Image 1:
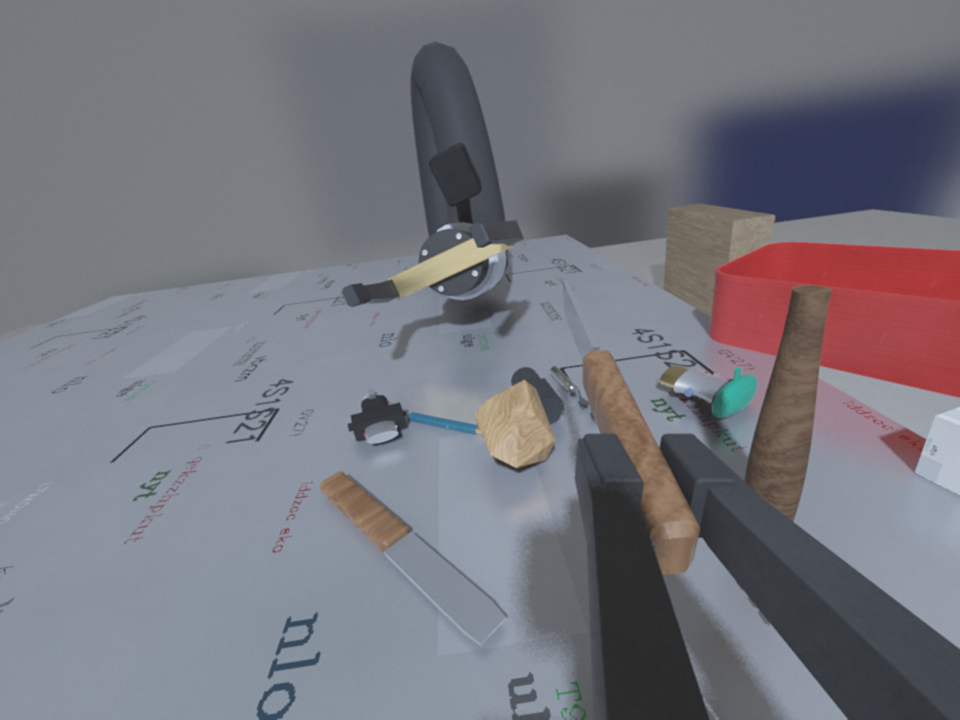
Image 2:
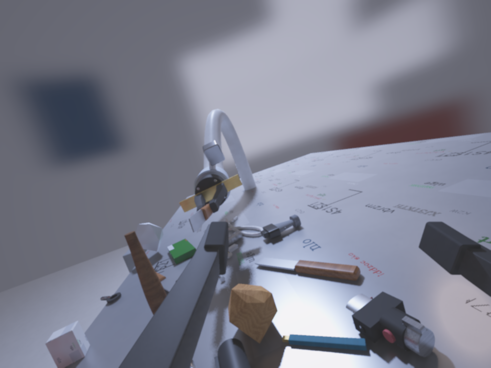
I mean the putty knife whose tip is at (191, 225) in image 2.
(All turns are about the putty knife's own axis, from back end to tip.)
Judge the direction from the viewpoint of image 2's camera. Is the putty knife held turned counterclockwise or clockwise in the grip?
Clockwise
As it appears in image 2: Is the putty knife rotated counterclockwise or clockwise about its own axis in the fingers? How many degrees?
Clockwise, 6.8 deg
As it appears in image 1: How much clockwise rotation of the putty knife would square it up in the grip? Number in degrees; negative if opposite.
6.8
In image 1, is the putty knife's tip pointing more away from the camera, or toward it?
Away
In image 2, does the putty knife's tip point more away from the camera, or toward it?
Toward
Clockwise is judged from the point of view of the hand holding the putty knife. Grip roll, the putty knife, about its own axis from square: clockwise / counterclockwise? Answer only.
Counterclockwise
